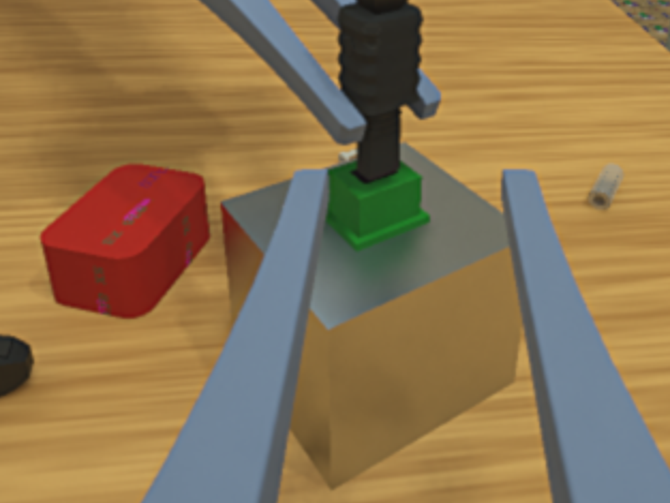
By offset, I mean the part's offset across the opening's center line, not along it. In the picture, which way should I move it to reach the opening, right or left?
left

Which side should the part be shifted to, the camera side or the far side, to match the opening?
The far side, 6 mm.

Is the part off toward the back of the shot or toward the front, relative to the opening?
Toward the front

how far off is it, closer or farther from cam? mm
closer, 6 mm
